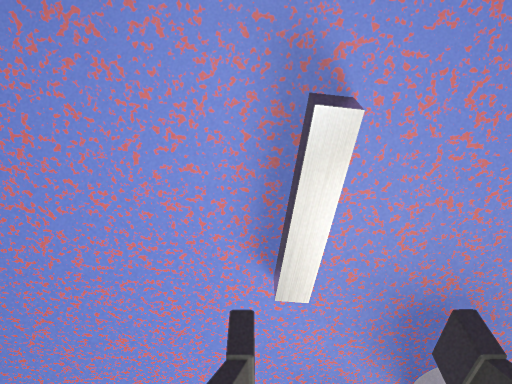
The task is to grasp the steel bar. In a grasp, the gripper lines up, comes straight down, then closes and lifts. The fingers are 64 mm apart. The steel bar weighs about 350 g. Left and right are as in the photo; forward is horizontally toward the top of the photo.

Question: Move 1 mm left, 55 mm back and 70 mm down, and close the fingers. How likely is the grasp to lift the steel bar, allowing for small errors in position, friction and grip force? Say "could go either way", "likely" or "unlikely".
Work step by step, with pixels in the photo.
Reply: Open fingertips: (253, 284) and (358, 284)
Their height above the table: 10 mm
Way in: clear.
The fingers overlap it by 8 mm from their tips.
Width at the pads: 20 mm
Once gripped, the pads press on it head-on.
Weight: about 350 g
Center of mass: (308, 213), 53 mm horizontally from the middle of where it's gripped
The pads can hold that.
Answer: likely

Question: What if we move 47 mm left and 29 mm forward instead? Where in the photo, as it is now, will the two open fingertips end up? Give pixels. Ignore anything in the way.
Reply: (97, 273) and (312, 272)

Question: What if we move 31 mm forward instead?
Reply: (254, 267) and (472, 267)
